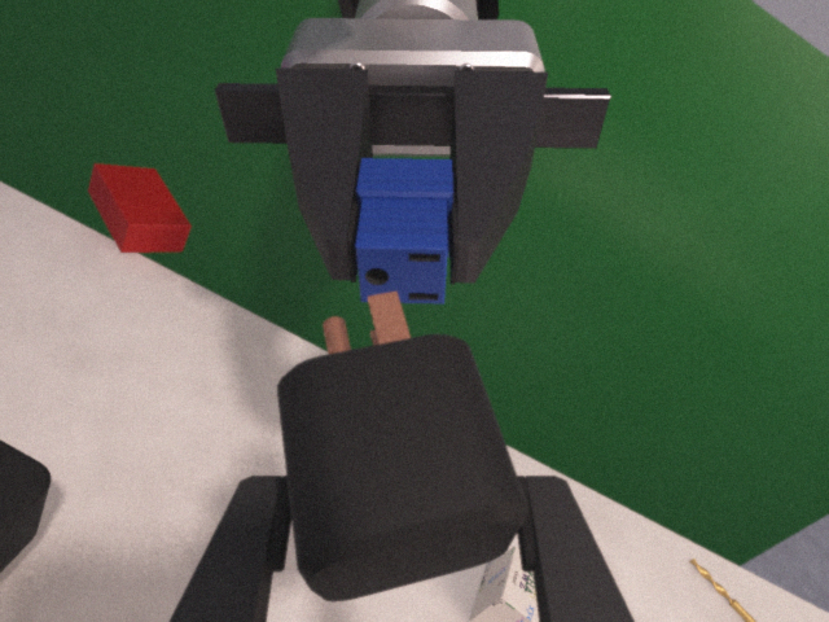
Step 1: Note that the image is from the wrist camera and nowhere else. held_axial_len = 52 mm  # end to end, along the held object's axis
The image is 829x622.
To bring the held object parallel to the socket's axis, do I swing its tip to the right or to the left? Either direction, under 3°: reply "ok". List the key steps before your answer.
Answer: Tip at x=360, y=316
50 mm back along its center line: x=415, y=550
If it were straight, that would be at x=331, y=550
The difference has a component of 84.3 px to the right
At about 6.11 px/mm, that's 84.3 / 6.11 = 13.8 mm
Its rear end leans asin(13.8 / 50) = 16° that way, so its tip points to the left
Final answer: Right
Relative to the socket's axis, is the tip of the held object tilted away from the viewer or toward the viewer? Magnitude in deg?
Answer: 4° toward
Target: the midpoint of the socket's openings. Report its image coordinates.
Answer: x=402, y=277
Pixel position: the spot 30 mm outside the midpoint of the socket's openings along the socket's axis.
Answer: x=395, y=382
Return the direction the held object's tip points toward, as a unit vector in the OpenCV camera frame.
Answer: [-0.24, -0.78, 0.58]
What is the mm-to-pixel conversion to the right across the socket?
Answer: 4.3
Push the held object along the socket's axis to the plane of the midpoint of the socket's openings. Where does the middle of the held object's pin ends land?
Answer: x=365, y=276
